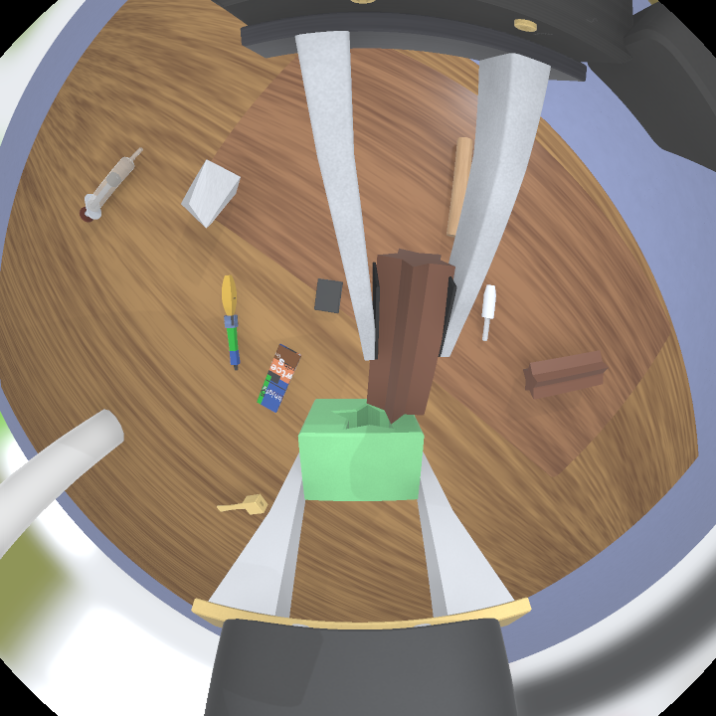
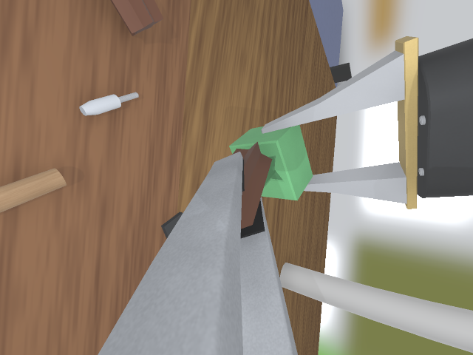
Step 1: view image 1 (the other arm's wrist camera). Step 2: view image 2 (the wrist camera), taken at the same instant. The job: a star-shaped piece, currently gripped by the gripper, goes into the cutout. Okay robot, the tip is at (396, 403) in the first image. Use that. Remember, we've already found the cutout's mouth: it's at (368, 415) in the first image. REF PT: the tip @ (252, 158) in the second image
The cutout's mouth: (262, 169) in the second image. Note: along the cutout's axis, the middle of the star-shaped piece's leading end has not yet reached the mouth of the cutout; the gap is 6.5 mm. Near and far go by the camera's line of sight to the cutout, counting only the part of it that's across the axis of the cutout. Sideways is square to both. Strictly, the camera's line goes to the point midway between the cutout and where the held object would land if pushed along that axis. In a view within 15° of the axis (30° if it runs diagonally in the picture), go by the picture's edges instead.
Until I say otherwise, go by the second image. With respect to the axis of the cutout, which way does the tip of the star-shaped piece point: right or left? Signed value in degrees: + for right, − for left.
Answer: -10
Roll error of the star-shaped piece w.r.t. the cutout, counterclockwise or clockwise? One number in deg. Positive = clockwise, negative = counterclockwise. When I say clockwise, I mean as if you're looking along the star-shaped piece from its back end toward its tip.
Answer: -21
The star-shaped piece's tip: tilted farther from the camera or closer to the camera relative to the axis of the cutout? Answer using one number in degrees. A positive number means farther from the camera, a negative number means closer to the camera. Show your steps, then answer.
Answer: Tip at (252, 158)
20 mm back along its center line: (246, 170)
If it were straight, that would be at (237, 173)
The difference has a component of 6.1 px closer to the camera
At about 0.86 px/mm, that's 6.1 / 0.86 = 7.1 mm
Its back end leans asin(7.1 / 20) = 21° that way, so its tip points farther from the camera
Final answer: +21
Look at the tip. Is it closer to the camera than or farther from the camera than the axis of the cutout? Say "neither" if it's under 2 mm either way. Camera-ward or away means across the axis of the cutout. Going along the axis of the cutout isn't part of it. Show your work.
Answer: The second image: tip at (252, 158), cutout at (262, 169)
The first image: tip at (396, 403), cutout at (368, 415)
Let g be the gap along the axis, d the offset away from the second image's camera, and s the offset to the right in the second image
s ≈ -11.5 mm
In the second image it looks -0.7 mm out along the axis: 0.74 g + 0.67 d + 0.03 s = -0.7
In the first image it looks 13.8 mm across the axis (right is positive): -0.58 d - 0.82 s = 13.8
Solving: g = 6.3 mm, d = -7.5 mm
Final answer: closer
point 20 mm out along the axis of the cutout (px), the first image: (368, 377)
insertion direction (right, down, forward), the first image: [0.01, 0.98, 0.18]
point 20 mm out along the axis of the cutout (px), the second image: (249, 183)
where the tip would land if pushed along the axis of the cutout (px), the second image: (257, 154)
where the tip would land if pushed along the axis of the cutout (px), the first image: (396, 415)
